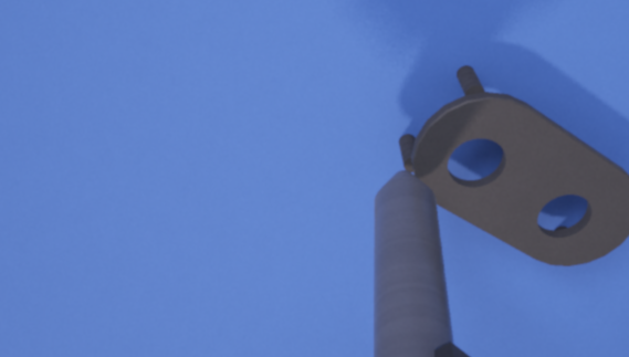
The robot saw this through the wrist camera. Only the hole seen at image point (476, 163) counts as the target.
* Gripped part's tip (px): [403, 178]
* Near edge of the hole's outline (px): [470, 140]
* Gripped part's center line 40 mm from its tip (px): [411, 311]
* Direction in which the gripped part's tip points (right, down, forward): [0.00, -0.55, 0.83]
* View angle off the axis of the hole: 38°
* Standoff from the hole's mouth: 0.0024 m
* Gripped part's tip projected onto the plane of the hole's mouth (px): [402, 172]
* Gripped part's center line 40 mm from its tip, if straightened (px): [428, 298]
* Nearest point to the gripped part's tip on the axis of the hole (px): [479, 168]

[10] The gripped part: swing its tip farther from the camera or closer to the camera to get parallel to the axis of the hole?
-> Farther

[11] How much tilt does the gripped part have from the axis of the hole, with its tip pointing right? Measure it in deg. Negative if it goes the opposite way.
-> 6
